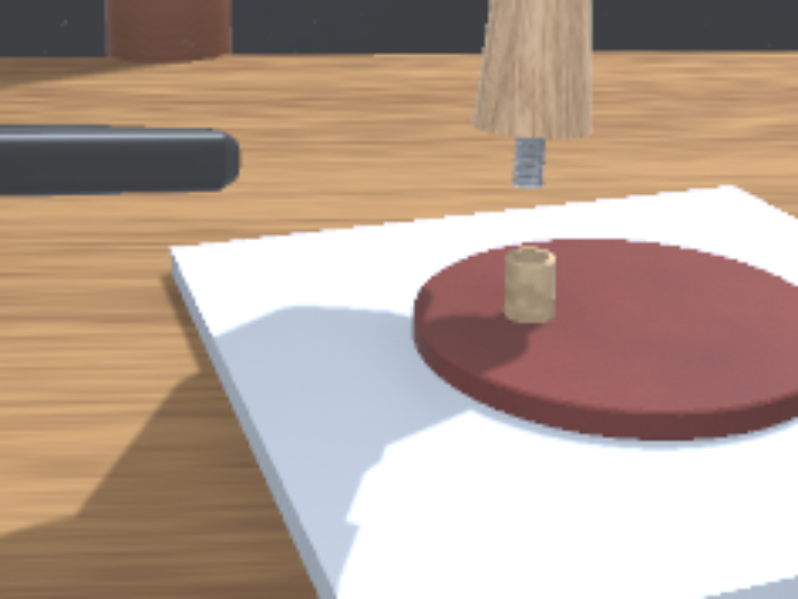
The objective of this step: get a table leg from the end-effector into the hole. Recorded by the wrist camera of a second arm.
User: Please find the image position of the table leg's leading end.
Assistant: [527, 185]
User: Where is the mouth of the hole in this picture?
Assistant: [531, 255]
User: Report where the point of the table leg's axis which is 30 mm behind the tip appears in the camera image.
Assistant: [538, 26]
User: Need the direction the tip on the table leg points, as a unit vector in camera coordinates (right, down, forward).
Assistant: [-0.05, 0.99, 0.13]
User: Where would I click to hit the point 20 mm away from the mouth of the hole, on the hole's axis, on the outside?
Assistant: [534, 153]
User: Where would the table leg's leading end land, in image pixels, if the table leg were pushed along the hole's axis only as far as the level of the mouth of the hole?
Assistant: [525, 250]
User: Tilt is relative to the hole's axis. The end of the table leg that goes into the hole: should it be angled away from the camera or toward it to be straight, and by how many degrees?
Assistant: Away from the camera, 7°
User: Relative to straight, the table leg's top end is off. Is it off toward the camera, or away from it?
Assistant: away
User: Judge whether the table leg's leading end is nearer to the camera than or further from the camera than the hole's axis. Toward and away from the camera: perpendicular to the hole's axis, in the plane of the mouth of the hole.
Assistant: Further
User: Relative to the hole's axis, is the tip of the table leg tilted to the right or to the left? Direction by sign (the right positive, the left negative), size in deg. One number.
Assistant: -2
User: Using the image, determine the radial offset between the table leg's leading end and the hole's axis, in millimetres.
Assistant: 3 mm
